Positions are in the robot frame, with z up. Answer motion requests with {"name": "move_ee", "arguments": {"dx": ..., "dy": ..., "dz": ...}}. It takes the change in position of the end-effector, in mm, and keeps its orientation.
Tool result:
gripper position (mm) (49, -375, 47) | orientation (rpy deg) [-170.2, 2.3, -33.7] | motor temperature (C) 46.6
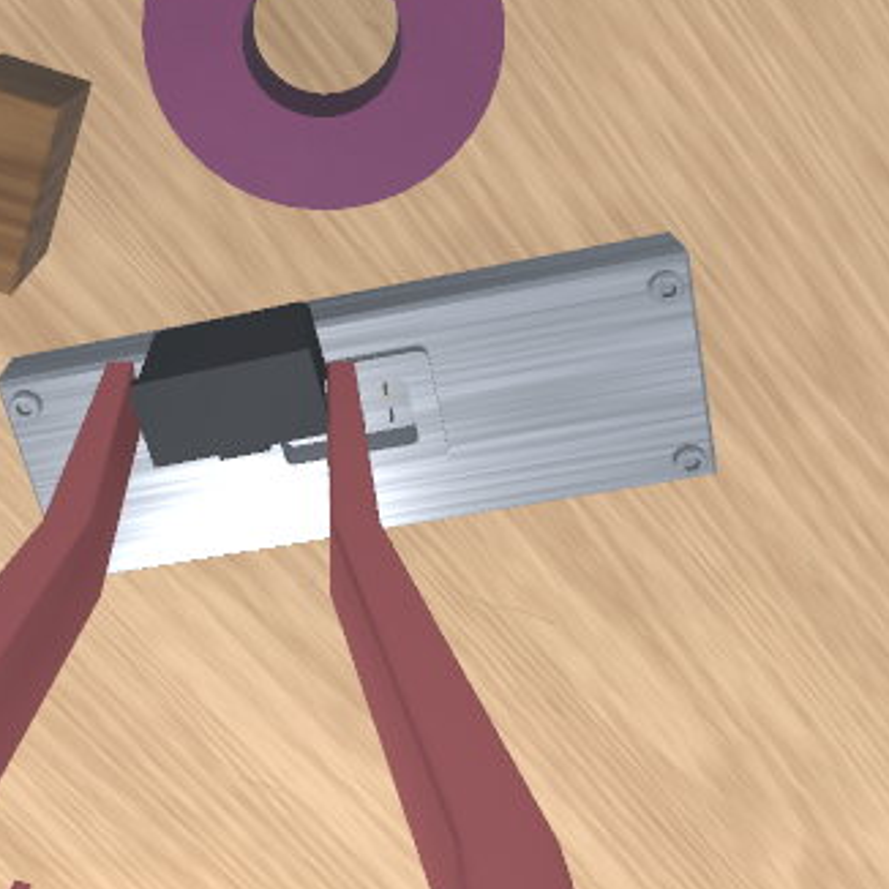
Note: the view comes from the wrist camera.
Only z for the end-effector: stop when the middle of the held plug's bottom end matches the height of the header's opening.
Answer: {"name": "move_ee", "arguments": {"dx": 0, "dy": 0, "dz": -22}}
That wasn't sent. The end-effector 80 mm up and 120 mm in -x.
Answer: {"name": "move_ee", "arguments": {"dx": -120, "dy": 0, "dz": 80}}
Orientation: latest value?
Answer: [-170.2, 2.3, -33.7]
